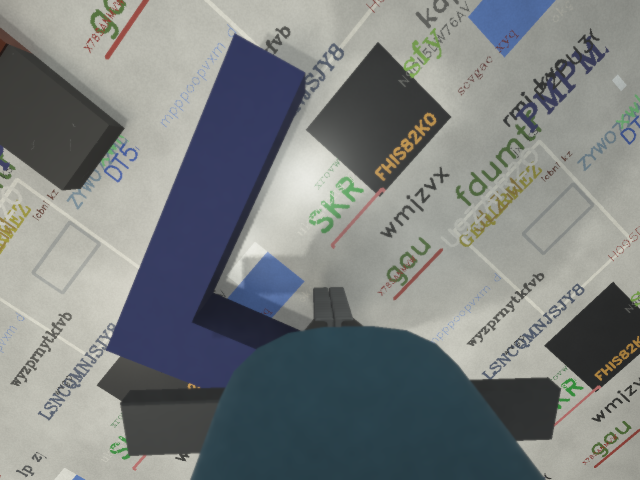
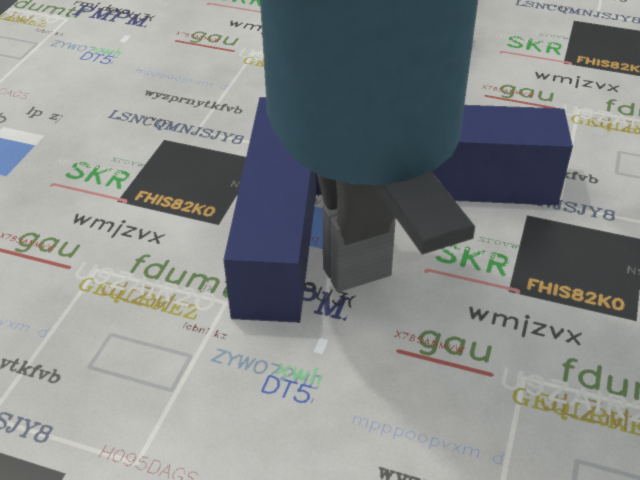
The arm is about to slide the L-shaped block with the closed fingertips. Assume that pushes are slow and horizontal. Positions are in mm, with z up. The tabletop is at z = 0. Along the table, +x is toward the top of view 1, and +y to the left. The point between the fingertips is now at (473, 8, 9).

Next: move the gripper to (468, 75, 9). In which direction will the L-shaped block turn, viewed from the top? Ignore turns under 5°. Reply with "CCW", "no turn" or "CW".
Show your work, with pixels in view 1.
The push goes from (328, 309) to (192, 321).
In view 1, it goes mostly left.
The center of mass is at (231, 271). Projected to the push's height, it's at (234, 266).
The push's line passes below the center of mass.
Pushing left, below the center of mass, turns it clockwise.
Answer: CW

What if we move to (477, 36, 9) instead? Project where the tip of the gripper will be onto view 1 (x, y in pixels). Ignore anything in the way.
(271, 302)

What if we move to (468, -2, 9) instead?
(349, 319)
